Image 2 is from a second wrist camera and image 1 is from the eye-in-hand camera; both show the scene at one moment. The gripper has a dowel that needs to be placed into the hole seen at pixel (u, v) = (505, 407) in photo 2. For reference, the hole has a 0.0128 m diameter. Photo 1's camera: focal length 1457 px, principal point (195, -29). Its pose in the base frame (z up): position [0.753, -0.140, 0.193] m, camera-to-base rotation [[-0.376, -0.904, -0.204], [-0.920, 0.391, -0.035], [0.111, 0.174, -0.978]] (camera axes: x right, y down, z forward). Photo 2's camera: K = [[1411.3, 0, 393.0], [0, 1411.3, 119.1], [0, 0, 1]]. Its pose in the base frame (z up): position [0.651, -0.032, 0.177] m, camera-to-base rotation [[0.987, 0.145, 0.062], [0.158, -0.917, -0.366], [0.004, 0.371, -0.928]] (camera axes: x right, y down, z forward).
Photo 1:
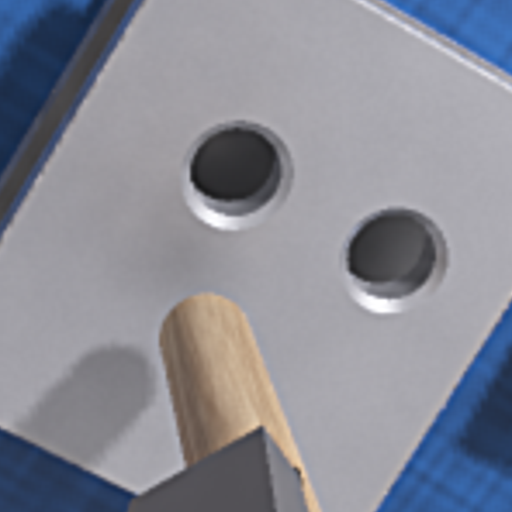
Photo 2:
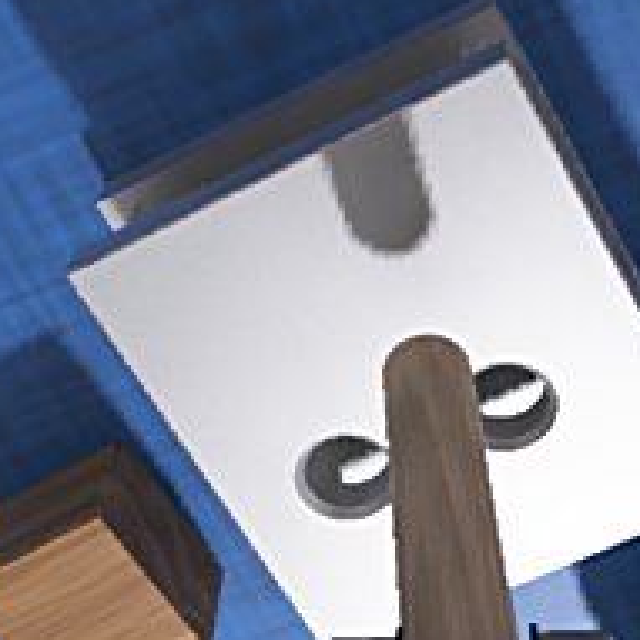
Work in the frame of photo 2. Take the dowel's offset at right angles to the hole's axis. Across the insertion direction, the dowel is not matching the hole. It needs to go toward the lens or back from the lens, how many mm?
Back from the lens, 15.3 mm.

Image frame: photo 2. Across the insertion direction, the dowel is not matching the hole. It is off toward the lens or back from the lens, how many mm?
Toward the lens, 15.3 mm.

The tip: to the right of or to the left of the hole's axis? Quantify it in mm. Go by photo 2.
Left, 10.3 mm

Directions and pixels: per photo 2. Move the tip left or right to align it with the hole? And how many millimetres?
Right, 10.3 mm

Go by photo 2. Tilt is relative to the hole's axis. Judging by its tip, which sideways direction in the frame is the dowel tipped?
Left

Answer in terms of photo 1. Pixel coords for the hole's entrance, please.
(237, 175)

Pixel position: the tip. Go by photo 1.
(203, 332)

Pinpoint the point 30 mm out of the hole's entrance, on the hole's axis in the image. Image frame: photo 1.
(273, 255)

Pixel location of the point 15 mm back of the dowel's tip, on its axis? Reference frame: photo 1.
(217, 379)

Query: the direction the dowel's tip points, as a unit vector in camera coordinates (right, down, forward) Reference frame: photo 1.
[-0.11, -0.13, 0.99]

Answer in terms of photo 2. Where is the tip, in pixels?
(425, 365)

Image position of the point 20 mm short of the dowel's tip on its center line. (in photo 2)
(437, 458)

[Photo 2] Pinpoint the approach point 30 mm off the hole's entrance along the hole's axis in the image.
(524, 544)

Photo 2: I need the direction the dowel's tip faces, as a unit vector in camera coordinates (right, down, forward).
[-0.05, -0.39, 0.92]

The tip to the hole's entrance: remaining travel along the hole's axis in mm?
11.6 mm

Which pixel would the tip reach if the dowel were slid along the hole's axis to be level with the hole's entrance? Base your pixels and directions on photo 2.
(423, 320)

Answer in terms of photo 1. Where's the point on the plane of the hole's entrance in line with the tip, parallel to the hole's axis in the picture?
(193, 297)

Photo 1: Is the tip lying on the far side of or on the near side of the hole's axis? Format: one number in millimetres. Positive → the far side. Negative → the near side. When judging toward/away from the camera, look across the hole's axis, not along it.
14.6

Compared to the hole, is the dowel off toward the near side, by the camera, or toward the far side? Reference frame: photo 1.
Toward the far side, 14.6 mm.
